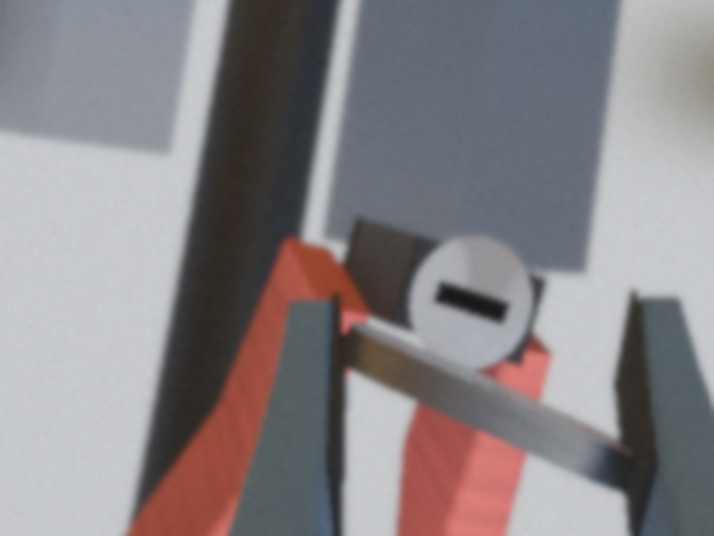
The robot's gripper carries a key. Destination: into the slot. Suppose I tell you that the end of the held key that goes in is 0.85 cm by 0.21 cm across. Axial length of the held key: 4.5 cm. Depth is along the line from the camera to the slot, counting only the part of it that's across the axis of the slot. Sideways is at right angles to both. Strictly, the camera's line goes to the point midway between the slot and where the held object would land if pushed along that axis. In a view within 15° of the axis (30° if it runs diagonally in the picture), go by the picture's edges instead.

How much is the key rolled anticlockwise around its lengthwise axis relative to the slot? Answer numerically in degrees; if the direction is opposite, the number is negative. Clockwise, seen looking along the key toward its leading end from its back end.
-6

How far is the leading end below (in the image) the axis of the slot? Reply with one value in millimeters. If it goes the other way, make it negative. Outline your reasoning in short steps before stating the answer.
Leading end at [469, 379], slot at [471, 302]
Gap along the axis ≈ 5.1 mm
Pushed straight in, it lands at [452, 370]
Its miss has a component of 69.8 px toward the bottom of the picture
Scale that way ≈ 9.27 px/mm
Offset = 69.8 / 9.27 = 7.5 mm
=> 7.5

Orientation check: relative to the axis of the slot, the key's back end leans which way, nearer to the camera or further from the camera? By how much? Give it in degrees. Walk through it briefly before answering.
If it were straight, the key would be seen about 25° from end-on
It's seen about 4° from end-on
Its back end leans 25 - 4 = 21° nearer to the camera, so its leading end points further from the camera
=> nearer, 21 degrees

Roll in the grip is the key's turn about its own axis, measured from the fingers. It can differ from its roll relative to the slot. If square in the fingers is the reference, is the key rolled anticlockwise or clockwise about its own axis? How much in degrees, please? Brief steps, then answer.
Across its leading end, its midline runs from [465, 388] to [473, 369]
Square in the fingers, that would run from [470, 389] to [469, 369]
So it's rolled about 24° clockwise
=> clockwise, 24 degrees
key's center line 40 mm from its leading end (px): [486, 408]
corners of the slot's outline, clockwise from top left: [439, 279], [510, 302], [503, 325], [432, 302]
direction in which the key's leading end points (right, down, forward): [0.00, 0.20, 0.98]
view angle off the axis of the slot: 24 degrees
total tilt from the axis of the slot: 22 degrees
